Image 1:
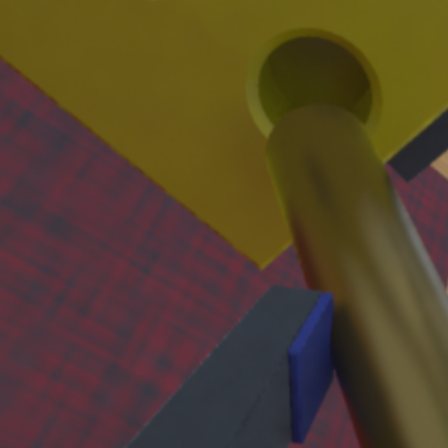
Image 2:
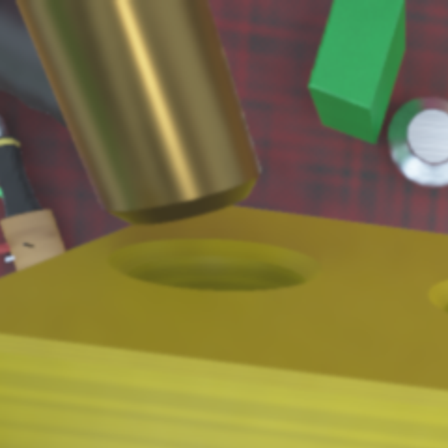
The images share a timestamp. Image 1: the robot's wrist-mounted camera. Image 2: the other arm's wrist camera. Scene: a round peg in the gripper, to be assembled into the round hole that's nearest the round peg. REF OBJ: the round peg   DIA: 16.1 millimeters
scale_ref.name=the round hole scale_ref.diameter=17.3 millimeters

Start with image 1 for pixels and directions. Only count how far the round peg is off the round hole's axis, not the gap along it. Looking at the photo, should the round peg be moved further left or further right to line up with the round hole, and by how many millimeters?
Further left, 1.4 mm

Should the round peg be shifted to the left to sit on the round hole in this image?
Yes

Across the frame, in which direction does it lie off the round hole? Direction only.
right

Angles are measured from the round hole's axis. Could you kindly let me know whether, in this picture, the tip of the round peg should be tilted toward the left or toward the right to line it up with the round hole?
The tip should be tilted toward the right.

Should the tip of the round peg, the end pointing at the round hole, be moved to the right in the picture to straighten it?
Yes

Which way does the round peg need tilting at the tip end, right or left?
Right

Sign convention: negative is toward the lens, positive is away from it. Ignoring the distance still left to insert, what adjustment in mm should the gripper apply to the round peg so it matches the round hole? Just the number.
-5.8

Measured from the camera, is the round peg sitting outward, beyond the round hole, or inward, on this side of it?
Outward

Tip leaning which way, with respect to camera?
Toward the camera.

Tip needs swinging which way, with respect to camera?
Away from the camera.

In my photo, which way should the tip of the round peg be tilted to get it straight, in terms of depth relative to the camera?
Away from the camera
